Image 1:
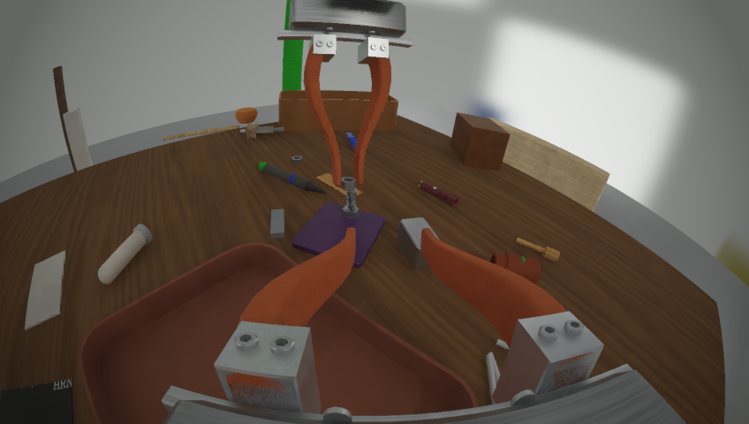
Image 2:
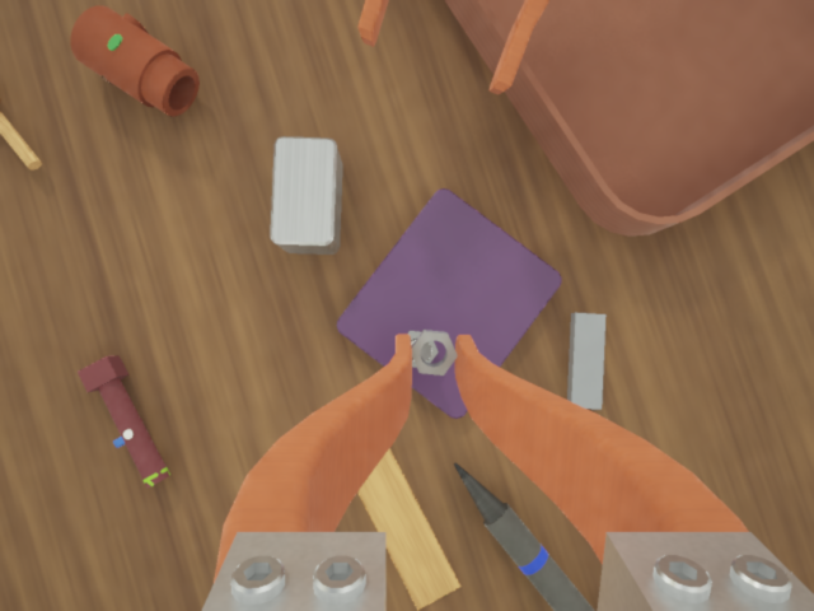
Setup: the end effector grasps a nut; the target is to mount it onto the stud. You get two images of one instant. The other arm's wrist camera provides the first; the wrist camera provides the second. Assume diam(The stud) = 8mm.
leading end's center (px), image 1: (347, 187)
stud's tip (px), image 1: (352, 190)
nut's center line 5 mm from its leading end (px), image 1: (348, 181)
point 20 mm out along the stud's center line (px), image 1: (353, 168)
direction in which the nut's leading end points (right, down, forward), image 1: [-0.09, 0.89, 0.45]
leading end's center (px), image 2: (432, 350)
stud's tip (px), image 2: (420, 351)
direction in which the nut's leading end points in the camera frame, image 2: [0.01, -0.05, 1.00]
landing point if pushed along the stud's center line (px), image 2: (432, 350)
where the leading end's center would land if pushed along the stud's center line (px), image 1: (347, 190)
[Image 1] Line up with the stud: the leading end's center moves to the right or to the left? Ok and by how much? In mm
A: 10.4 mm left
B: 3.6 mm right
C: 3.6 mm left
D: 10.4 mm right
B
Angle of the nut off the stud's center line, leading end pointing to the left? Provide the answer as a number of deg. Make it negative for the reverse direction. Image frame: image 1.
0
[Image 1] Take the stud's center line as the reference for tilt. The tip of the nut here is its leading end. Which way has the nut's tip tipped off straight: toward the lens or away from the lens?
Toward the lens, by 6°.
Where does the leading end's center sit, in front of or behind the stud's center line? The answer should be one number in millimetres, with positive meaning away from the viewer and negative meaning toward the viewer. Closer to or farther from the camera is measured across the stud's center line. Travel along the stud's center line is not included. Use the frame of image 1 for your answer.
-1.3
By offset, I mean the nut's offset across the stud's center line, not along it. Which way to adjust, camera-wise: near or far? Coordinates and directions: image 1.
Far.
